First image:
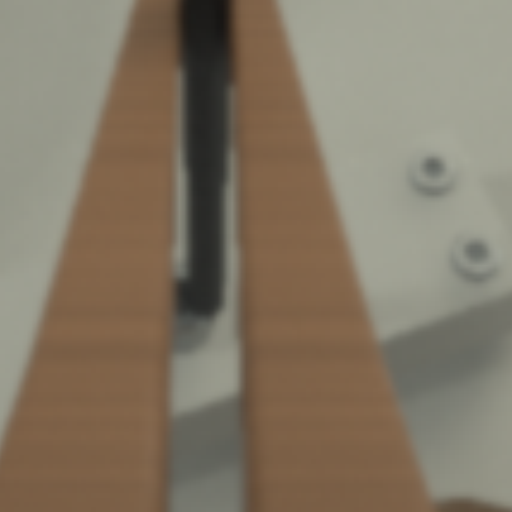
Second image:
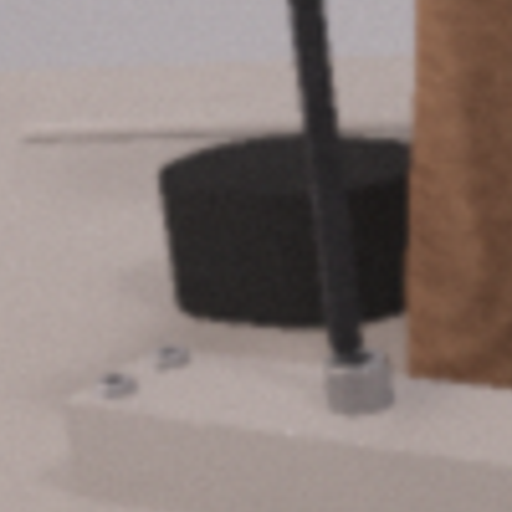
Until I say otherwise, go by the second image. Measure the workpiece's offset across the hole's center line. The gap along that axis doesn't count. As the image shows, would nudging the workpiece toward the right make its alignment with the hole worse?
No
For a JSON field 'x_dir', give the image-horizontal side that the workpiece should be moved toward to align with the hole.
right
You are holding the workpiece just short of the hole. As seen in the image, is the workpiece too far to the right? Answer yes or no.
No
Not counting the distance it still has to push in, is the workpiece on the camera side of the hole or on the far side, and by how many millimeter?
On the far side, 3.4 mm.
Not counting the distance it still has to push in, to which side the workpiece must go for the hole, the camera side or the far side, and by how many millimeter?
To the camera side, 3.4 mm.
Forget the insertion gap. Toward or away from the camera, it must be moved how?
Toward the camera
